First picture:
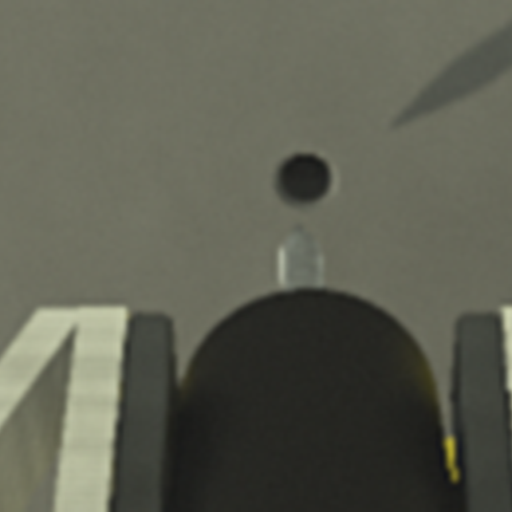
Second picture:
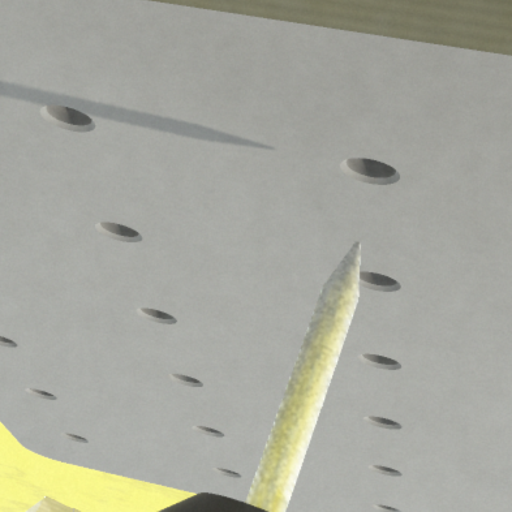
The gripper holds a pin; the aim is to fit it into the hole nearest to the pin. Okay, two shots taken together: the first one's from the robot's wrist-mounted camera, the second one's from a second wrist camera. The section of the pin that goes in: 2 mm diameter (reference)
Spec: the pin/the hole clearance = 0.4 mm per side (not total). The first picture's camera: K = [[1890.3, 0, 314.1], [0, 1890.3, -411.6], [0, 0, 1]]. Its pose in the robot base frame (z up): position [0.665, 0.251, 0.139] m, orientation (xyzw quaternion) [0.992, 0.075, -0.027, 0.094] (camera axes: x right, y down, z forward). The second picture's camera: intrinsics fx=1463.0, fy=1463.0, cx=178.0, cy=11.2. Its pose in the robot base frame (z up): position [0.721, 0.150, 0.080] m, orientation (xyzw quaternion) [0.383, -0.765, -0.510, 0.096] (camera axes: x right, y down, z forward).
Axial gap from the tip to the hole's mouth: 4.3 mm
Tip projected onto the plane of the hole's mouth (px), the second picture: (372, 170)

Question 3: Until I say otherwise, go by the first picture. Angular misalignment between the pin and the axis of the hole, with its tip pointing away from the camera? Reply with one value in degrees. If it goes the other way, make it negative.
5.6

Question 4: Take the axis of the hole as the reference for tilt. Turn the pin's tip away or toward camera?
toward
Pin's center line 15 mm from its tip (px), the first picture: (306, 381)
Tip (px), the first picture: (299, 227)
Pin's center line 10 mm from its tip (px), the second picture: (297, 415)
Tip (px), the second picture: (358, 242)

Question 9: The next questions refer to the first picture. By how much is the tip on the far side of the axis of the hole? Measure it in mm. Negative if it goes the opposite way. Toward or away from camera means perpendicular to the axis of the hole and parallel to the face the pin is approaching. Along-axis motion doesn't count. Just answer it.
0.2

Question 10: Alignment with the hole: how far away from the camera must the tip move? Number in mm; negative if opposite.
-0.2
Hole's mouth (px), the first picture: (305, 180)

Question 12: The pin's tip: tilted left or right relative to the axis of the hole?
Left

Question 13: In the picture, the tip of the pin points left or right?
left
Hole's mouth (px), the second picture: (369, 171)
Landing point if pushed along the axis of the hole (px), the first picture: (305, 184)
